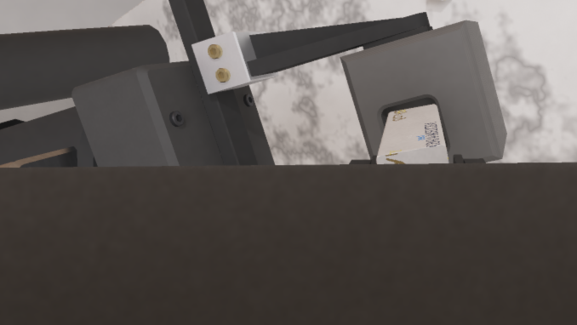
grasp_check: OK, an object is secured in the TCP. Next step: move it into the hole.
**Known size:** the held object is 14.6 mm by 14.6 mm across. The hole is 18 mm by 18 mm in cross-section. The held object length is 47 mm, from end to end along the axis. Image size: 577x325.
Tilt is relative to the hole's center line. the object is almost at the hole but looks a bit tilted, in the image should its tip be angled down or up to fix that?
its tip should be angled down.
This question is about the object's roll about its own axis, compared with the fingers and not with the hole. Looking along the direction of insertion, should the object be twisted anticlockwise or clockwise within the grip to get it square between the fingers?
clockwise
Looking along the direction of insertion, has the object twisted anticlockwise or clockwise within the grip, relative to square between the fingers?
anticlockwise
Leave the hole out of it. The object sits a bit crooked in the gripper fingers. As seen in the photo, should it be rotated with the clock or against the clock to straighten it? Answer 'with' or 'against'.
with
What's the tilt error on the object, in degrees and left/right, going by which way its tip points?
12° left
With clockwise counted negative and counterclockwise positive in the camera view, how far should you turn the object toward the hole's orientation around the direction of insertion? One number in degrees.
+6°
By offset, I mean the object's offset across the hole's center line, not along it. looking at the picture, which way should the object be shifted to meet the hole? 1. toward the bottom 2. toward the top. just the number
1
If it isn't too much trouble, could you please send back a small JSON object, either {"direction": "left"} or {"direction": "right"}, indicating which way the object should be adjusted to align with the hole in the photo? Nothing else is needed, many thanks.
{"direction": "left"}
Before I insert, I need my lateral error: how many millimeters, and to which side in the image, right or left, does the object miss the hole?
2.3 mm, right
